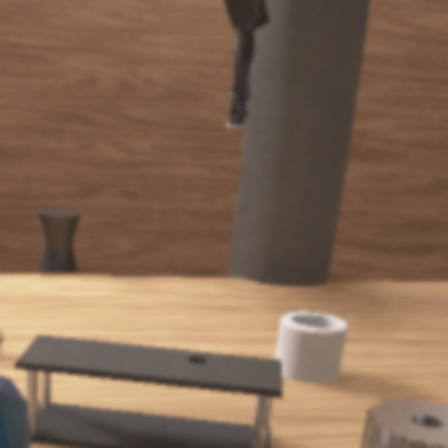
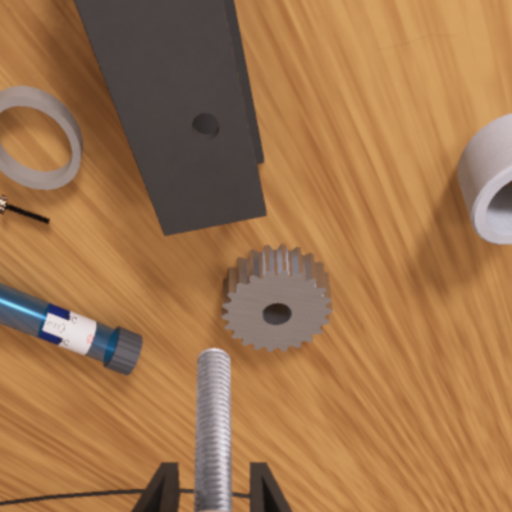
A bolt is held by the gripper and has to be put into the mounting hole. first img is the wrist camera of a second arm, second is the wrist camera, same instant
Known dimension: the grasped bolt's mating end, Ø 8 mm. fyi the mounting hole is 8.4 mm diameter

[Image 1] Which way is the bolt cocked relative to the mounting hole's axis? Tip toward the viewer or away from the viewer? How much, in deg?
toward, 1 deg
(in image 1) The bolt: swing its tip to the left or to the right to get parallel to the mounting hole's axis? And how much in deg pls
left, 1 deg
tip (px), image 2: [213, 358]
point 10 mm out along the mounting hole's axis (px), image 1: [200, 336]
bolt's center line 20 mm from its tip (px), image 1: [243, 64]
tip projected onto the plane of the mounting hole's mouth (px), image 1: [209, 359]
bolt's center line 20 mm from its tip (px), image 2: [213, 427]
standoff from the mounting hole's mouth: 88.3 mm
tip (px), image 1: [236, 127]
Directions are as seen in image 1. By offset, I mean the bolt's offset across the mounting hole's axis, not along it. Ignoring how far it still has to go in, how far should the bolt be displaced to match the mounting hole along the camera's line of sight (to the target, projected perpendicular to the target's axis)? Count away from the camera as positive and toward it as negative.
-2.6 mm
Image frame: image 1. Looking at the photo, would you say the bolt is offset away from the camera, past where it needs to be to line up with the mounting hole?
Yes
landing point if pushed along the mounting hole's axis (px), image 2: [218, 140]
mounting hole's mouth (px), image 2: [205, 127]
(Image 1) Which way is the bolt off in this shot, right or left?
It's off to the right.
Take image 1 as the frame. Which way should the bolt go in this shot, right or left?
It should go left.
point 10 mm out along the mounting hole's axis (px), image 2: [204, 146]
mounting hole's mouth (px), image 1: [197, 360]
